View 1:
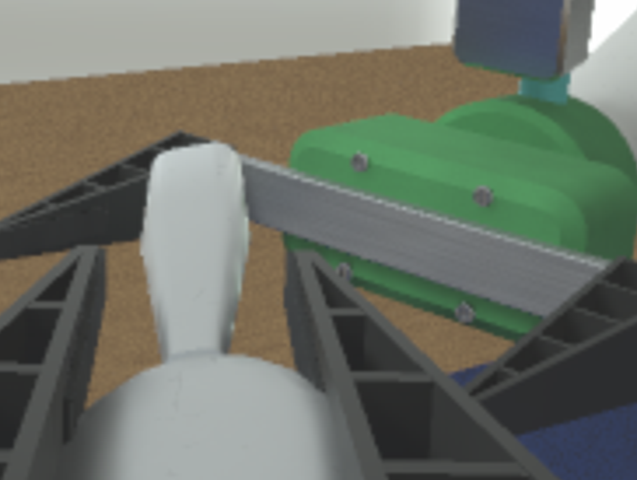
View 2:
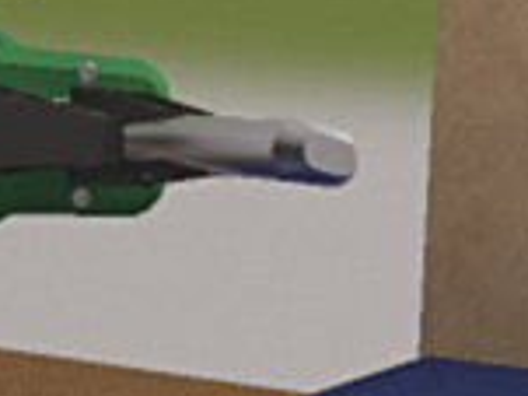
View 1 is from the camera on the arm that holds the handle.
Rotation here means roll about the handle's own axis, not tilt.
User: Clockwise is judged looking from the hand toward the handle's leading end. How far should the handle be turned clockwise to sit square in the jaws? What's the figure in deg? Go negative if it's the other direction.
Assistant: 11

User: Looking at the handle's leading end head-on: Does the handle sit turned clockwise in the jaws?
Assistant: Yes
